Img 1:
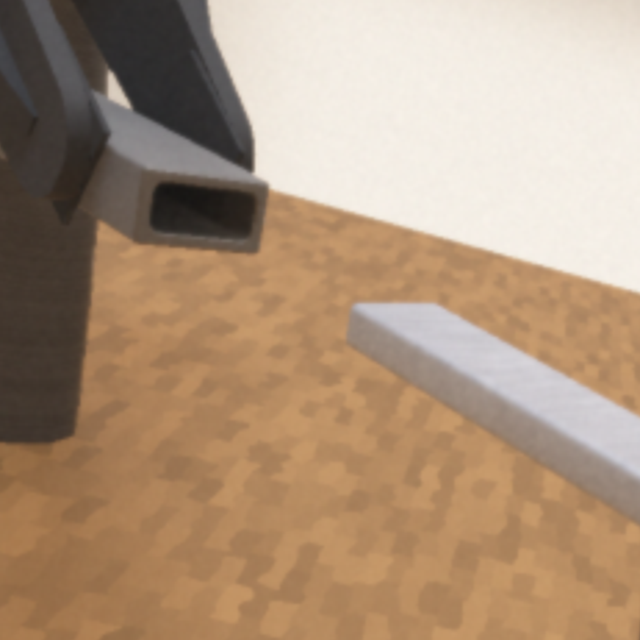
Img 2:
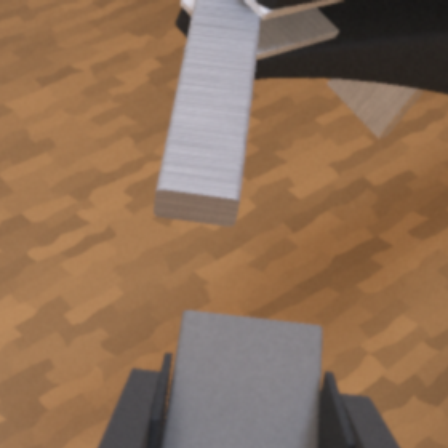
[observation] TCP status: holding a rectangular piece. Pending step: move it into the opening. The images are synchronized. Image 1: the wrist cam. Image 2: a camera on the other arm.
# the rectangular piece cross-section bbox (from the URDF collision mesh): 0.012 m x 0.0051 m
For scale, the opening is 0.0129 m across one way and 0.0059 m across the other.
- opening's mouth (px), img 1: (204, 212)
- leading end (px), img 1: (393, 325)
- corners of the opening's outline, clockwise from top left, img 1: (155, 181), (258, 194), (250, 242), (148, 232)
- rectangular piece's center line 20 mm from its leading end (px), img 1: (503, 389)
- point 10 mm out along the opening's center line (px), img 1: (248, 238)
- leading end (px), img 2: (195, 208)
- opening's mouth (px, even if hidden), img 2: (247, 341)
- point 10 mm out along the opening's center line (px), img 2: (253, 281)
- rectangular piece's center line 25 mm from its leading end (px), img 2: (212, 105)
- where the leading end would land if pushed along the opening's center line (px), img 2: (171, 353)
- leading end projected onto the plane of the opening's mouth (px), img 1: (267, 251)

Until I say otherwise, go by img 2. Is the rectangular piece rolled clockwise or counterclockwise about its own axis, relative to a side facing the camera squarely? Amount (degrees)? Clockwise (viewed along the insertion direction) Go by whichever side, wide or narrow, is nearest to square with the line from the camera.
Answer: 0.0 deg

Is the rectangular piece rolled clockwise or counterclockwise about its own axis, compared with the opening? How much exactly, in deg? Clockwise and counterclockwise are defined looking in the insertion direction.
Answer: 2.7 deg counterclockwise

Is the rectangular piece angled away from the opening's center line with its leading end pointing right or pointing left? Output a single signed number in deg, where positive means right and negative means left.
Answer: +0.3

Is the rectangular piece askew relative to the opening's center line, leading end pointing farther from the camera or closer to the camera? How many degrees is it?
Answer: 0.3 deg closer

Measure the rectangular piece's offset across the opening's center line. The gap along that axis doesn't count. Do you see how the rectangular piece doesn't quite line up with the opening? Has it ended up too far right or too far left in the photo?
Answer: It's ended up too far left.

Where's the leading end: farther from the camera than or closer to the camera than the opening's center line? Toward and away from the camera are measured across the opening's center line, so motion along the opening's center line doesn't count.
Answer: farther

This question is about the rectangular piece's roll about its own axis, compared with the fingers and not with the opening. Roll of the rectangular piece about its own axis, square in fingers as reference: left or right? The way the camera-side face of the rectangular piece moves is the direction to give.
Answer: left
